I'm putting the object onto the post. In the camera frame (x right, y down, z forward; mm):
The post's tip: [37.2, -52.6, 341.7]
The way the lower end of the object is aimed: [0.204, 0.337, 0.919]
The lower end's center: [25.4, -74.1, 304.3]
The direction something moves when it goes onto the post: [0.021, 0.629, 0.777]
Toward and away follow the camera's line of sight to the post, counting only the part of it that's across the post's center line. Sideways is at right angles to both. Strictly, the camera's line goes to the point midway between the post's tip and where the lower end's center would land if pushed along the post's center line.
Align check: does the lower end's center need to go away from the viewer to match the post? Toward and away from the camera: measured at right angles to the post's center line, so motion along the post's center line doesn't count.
yes
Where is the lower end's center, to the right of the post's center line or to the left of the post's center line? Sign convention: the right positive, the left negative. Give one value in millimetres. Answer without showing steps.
-10.0
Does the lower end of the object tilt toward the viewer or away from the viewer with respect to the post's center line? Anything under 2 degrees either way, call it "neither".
away
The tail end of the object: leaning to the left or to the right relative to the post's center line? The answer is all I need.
left
